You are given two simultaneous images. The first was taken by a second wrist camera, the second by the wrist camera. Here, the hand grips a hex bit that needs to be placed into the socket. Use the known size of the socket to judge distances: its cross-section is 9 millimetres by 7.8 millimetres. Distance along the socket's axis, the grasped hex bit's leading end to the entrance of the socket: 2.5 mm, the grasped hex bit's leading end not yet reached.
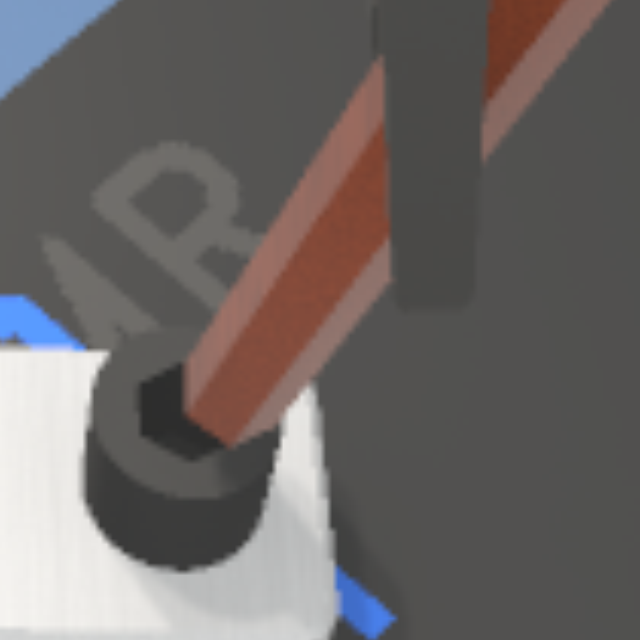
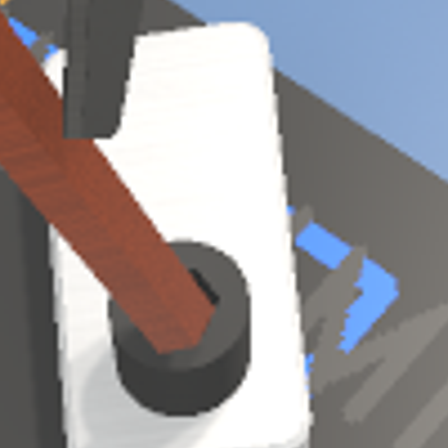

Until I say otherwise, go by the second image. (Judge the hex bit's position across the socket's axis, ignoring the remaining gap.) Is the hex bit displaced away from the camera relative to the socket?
No
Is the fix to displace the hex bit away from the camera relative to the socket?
Yes
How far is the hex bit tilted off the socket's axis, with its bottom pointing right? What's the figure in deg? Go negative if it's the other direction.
14
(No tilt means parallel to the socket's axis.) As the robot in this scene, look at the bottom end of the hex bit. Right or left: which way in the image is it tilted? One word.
right
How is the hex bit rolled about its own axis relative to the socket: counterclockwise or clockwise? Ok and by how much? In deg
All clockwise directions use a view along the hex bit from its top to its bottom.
3 degrees clockwise
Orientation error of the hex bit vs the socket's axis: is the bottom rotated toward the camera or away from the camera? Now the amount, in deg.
6 degrees away
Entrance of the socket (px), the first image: (187, 411)
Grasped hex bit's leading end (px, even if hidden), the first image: (229, 396)
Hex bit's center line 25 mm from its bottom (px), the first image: (317, 272)
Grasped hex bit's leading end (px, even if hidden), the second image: (178, 318)
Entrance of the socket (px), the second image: (178, 304)
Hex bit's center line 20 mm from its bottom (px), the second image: (117, 240)
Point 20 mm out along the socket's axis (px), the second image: (168, 195)
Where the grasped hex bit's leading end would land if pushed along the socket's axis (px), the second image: (179, 330)
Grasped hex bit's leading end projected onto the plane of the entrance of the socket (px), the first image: (225, 415)
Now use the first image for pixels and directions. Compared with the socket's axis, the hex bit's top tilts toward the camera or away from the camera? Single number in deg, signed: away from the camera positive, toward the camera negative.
-13
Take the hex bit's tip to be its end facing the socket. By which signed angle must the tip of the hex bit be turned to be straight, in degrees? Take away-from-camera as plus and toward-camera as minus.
-13°
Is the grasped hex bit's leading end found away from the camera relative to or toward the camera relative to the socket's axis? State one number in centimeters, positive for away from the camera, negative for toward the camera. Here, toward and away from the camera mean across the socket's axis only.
0.06
